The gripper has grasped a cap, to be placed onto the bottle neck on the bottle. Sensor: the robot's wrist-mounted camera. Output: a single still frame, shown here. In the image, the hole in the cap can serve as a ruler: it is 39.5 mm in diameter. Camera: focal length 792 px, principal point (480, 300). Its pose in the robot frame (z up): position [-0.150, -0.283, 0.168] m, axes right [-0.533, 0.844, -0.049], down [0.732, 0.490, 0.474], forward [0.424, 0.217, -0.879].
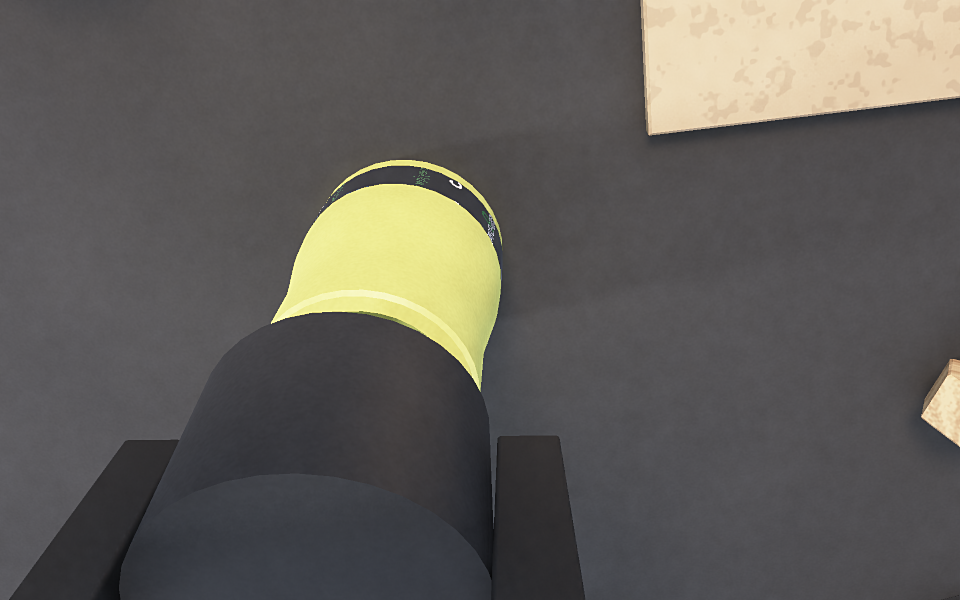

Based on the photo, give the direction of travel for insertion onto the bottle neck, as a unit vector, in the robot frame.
[0.00, 0.00, -1.00]
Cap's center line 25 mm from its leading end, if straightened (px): (306, 558)
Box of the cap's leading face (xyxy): [200, 311, 489, 533]
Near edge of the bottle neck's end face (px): (394, 302)
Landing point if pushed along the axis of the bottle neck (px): (364, 375)
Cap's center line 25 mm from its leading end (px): (320, 565)
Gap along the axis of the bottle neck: 15.3 mm
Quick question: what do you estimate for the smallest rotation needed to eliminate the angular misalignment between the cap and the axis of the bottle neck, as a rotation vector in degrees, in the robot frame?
[4, 0, 0]
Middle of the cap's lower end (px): (346, 432)
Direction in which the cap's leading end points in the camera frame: [-0.01, -0.51, 0.86]
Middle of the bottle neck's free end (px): (365, 392)
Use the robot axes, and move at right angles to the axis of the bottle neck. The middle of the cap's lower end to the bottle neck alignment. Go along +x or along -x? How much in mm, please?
+x, 3.0 mm
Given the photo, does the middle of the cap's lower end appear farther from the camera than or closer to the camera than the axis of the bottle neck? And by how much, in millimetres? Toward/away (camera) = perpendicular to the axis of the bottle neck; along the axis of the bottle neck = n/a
Closer, 3.3 mm
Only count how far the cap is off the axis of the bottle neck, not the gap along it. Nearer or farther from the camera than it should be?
nearer
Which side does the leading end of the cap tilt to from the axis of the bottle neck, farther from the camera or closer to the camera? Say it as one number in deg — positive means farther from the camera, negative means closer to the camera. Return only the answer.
-1
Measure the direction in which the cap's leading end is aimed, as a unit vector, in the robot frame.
[0.00, -0.08, -1.00]
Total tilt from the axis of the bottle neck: 4°
